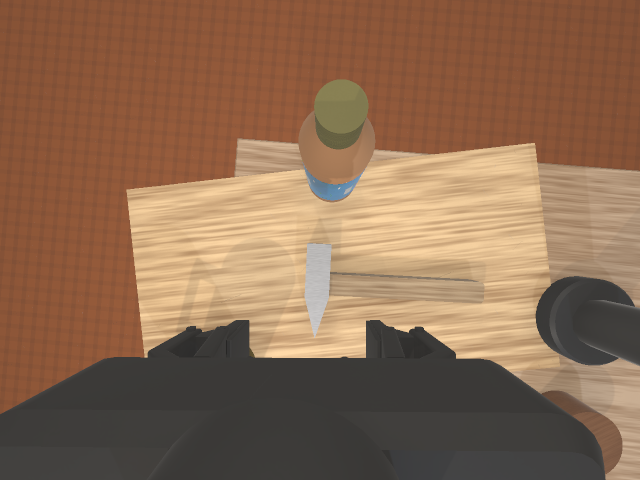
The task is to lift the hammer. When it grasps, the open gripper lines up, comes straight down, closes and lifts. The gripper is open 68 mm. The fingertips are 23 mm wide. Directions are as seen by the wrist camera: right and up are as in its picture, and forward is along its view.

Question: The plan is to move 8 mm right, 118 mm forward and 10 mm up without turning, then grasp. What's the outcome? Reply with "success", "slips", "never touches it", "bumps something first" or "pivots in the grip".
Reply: bumps something first
